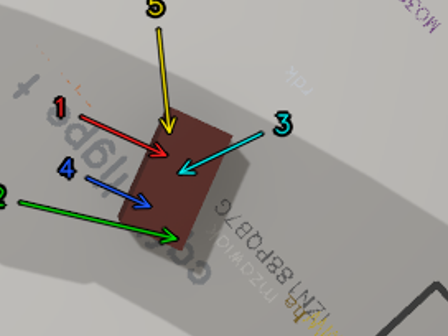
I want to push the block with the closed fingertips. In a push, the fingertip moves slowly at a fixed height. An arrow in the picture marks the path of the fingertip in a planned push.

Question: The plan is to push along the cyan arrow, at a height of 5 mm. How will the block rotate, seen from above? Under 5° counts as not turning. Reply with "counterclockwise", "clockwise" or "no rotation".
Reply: counterclockwise
